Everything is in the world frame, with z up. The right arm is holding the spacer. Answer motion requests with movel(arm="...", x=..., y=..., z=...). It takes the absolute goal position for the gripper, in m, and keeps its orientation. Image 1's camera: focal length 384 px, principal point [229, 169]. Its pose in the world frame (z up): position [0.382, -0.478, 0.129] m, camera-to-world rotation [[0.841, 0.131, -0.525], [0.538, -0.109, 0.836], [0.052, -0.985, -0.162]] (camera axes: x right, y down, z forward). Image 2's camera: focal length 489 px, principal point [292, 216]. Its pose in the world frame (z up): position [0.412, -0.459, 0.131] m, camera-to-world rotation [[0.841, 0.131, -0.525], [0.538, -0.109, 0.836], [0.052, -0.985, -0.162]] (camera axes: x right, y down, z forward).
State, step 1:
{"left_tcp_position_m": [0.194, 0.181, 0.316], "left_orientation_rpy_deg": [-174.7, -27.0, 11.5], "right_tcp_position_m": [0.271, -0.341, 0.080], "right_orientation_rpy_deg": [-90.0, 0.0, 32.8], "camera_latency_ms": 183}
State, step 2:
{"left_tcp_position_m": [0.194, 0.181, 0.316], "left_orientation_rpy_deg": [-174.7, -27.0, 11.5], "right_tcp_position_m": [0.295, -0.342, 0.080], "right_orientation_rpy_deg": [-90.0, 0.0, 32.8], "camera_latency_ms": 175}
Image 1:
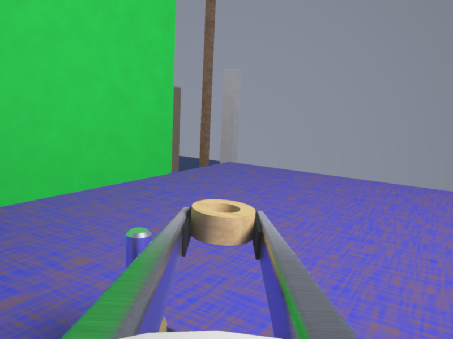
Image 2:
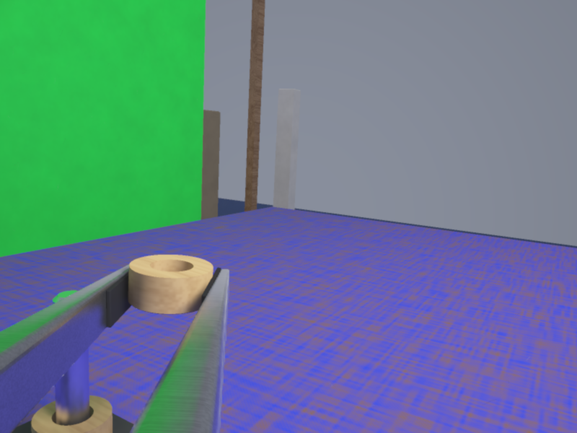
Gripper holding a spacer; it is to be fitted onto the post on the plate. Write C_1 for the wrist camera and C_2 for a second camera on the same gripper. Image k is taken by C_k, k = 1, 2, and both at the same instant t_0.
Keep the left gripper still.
movel(arm="left", x=0.194, y=0.181, z=0.316)
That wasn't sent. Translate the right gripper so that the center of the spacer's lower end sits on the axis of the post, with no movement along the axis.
movel(arm="right", x=0.262, y=-0.355, z=0.080)
